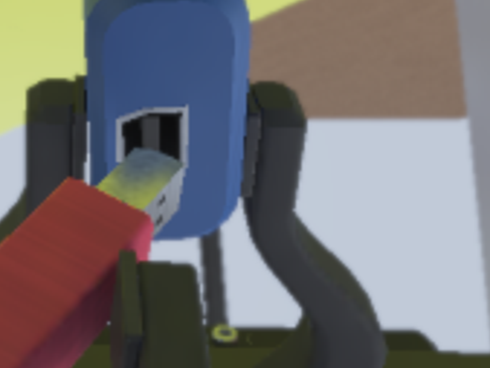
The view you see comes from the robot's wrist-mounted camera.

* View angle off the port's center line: 37°
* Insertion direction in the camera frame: [0.01, -0.64, 0.77]
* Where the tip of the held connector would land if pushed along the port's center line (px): [152, 127]
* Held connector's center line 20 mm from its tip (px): [72, 266]
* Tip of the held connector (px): [158, 174]
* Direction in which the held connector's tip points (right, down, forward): [0.57, -0.56, 0.60]

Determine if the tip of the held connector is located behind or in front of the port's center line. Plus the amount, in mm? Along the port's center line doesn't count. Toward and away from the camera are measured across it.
2.0 mm in front

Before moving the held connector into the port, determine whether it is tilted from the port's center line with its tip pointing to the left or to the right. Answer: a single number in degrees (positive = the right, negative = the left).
34

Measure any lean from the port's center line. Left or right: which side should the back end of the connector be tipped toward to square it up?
Right
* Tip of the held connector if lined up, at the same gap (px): [156, 186]
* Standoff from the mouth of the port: 10.4 mm
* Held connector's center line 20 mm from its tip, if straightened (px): [169, 281]
